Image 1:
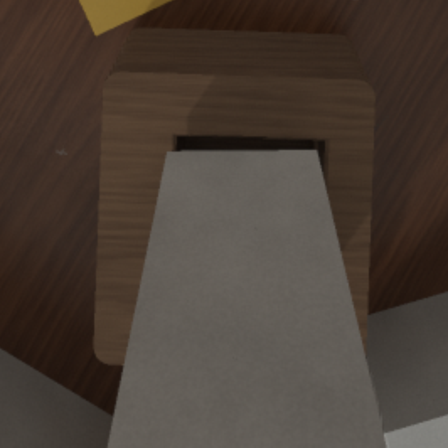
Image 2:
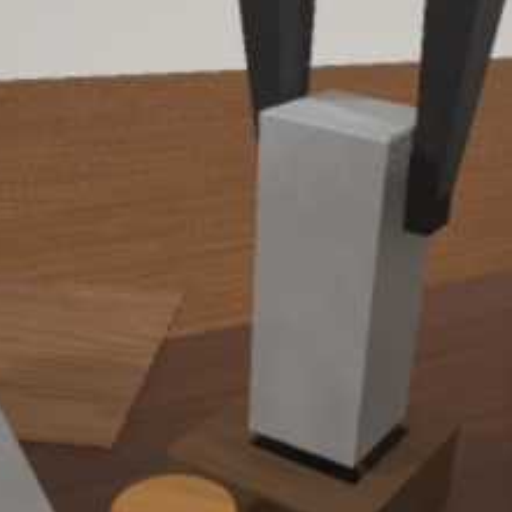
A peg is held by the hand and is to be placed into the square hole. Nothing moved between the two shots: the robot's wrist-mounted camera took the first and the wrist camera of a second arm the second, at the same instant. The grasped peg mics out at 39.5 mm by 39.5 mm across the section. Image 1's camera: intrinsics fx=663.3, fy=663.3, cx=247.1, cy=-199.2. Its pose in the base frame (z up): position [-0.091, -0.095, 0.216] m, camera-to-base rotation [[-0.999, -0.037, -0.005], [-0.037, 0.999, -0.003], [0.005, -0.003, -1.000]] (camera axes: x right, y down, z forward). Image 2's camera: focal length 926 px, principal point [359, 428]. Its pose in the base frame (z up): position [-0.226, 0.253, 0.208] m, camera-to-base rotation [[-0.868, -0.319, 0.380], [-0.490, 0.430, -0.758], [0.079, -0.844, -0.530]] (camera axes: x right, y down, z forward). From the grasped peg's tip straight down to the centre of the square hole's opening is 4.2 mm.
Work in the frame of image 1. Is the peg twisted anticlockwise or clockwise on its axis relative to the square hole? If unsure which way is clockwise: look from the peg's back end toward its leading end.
Anticlockwise
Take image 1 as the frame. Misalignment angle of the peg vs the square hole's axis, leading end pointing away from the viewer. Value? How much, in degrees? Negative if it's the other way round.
0
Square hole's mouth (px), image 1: [248, 214]
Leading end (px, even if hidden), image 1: [242, 223]
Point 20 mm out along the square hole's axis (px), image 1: [248, 266]
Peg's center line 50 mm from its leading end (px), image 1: [244, 389]
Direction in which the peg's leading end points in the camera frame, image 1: [-0.02, 0.01, 1.00]
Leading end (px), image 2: [329, 424]
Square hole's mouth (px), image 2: [332, 435]
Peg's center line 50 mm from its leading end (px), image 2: [340, 289]
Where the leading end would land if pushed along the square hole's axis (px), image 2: [328, 434]
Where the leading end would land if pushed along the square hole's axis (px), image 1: [242, 214]
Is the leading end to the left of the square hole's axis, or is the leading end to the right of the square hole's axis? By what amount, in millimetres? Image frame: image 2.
Left, 1.4 mm
